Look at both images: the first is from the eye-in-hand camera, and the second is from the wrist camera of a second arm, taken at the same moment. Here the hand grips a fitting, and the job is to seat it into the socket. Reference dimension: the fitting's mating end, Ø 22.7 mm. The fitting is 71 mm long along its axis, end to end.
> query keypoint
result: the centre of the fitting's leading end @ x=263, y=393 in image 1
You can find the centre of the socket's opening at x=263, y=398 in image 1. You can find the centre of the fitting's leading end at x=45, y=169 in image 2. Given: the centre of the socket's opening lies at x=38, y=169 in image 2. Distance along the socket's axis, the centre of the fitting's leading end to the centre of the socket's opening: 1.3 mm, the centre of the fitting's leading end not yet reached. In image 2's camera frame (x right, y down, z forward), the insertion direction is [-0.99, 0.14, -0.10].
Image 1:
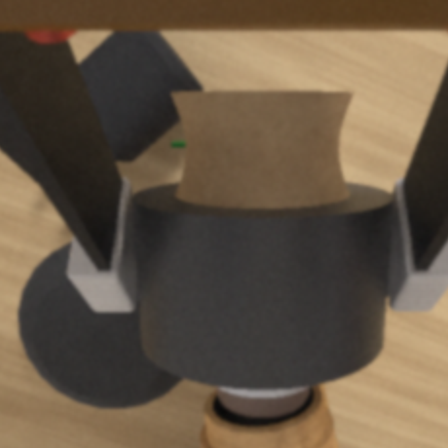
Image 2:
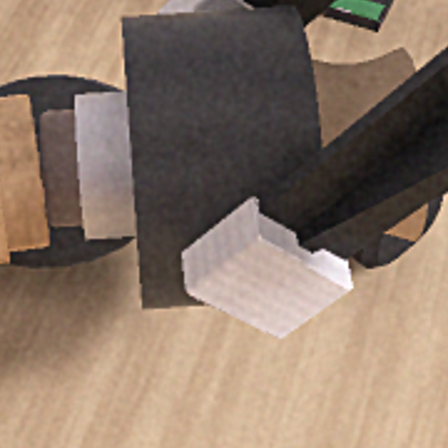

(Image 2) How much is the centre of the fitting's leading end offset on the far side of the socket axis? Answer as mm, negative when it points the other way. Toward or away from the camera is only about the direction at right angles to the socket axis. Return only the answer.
0

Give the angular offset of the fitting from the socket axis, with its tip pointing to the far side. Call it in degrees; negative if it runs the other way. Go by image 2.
+5

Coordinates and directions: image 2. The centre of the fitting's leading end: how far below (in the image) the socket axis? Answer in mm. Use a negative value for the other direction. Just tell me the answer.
0

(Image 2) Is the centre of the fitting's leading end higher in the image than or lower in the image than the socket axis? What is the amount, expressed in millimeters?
0 mm

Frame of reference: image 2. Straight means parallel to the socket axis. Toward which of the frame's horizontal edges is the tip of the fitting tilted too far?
Toward the top edge

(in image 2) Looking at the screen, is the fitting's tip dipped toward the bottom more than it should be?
No
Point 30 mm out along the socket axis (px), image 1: x=249, y=283
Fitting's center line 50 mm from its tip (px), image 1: x=262, y=193
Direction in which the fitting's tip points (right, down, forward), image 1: [0.00, 0.96, 0.28]
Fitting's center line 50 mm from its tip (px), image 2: x=300, y=151
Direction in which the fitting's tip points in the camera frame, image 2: [-1.00, 0.07, -0.01]
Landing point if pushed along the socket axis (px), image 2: x=38, y=170
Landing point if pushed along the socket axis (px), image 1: x=263, y=398

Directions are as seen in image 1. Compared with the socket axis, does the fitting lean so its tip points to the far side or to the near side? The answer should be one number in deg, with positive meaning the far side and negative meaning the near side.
+2
